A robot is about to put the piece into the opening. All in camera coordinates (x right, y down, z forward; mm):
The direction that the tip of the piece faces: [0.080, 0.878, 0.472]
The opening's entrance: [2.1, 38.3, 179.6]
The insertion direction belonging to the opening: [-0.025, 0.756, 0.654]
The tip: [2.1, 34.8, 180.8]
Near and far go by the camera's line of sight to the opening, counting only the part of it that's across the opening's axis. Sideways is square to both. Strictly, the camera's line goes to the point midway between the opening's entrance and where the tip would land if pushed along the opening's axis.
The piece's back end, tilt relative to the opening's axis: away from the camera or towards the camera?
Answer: away
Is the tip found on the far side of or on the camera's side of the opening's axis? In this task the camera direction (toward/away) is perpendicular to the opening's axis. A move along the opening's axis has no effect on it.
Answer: far side
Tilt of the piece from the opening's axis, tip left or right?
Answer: right
